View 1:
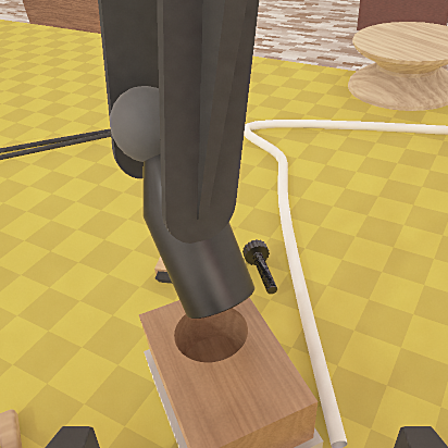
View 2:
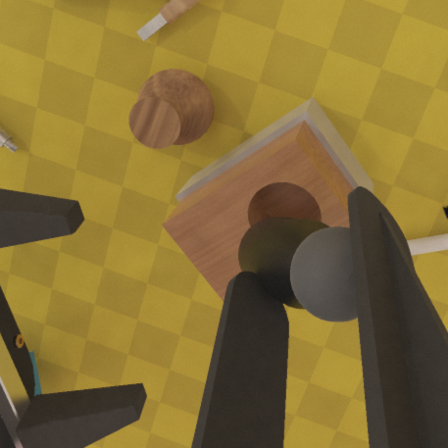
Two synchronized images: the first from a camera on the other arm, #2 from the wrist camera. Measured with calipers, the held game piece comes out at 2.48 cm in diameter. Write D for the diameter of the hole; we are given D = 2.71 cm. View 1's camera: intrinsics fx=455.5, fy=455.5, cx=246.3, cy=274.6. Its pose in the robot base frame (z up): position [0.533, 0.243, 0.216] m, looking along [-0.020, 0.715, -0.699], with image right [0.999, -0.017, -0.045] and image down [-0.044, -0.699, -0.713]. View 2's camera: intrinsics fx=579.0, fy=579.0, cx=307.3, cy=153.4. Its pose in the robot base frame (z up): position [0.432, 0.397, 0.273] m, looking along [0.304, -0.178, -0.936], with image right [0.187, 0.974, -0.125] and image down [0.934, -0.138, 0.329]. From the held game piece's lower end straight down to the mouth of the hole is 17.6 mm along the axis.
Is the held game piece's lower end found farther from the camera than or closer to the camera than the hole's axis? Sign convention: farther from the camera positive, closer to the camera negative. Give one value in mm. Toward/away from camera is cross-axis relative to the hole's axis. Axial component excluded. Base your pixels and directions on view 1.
-2
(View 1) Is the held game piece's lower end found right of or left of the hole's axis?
Right
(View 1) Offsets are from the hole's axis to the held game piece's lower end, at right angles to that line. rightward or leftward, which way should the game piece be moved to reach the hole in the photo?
leftward
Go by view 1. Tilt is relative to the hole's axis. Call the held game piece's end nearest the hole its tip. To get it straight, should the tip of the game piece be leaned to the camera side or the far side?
Lean it 32° to the far side.
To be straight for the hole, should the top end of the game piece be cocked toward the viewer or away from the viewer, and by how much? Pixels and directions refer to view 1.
Toward the viewer, 32°
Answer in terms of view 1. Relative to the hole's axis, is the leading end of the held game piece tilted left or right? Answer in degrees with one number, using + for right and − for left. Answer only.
14
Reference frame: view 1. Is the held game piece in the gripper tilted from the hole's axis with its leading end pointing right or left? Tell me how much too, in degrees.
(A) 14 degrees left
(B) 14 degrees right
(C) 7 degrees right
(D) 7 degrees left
B
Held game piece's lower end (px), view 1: (221, 301)
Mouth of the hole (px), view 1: (211, 331)
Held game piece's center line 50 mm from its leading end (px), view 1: (161, 158)
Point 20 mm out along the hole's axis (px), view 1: (205, 294)
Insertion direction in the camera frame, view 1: [0.05, 0.71, 0.70]
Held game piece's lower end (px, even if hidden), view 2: (274, 253)
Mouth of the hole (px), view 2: (284, 216)
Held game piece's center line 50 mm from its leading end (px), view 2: (322, 269)
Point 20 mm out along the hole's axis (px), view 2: (274, 243)
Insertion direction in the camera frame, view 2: [0.12, -0.33, 0.94]
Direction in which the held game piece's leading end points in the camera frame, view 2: [-0.30, 0.09, 0.95]
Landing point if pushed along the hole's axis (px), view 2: (282, 230)
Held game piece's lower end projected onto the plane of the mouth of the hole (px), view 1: (225, 334)
